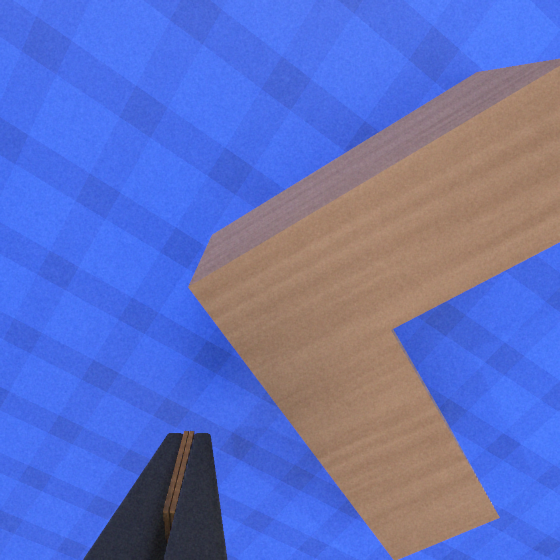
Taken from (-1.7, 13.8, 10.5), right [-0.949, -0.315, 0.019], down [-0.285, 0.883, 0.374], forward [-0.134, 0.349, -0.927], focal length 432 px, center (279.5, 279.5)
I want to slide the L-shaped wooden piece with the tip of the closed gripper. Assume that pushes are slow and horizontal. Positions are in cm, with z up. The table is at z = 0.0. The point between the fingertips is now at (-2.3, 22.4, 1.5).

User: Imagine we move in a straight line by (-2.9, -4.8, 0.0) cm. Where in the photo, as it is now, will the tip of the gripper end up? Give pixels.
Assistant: (360, 322)

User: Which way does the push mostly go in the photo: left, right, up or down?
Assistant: right

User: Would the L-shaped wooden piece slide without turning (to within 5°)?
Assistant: Yes.

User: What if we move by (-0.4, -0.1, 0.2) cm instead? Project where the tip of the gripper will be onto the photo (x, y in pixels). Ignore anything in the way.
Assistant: (206, 452)
